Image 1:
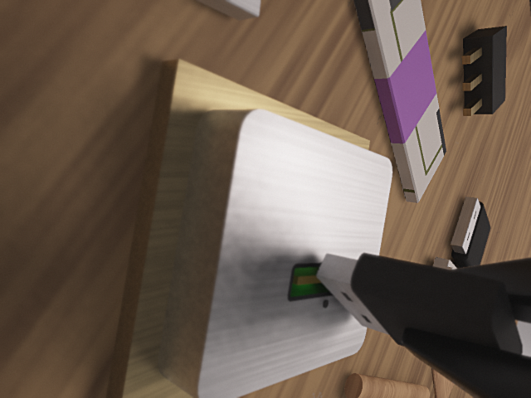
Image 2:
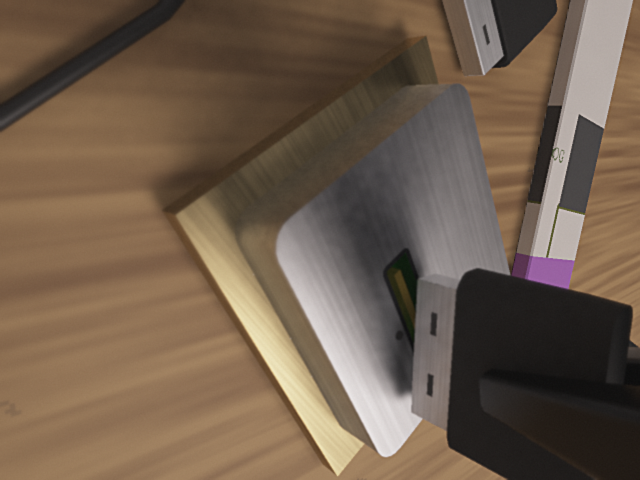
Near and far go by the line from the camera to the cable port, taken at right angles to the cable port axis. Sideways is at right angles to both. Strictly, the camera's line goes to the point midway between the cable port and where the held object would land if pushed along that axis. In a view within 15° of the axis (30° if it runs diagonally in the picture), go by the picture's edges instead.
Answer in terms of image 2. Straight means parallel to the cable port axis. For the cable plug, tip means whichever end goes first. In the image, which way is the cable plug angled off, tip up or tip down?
Tip down
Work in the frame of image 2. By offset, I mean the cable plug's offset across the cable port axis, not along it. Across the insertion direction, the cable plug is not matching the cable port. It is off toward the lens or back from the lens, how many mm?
Back from the lens, 2.3 mm.
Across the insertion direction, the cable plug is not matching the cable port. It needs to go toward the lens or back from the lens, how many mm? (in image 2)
Toward the lens, 2.3 mm.
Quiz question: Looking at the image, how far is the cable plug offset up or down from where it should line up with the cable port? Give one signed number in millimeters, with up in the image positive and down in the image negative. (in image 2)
-4.8 mm
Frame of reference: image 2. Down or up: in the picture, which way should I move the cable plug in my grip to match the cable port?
up
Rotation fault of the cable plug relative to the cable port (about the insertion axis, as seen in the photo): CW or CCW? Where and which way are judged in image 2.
CW
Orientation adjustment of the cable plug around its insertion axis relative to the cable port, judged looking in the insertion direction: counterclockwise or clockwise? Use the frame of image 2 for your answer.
counterclockwise
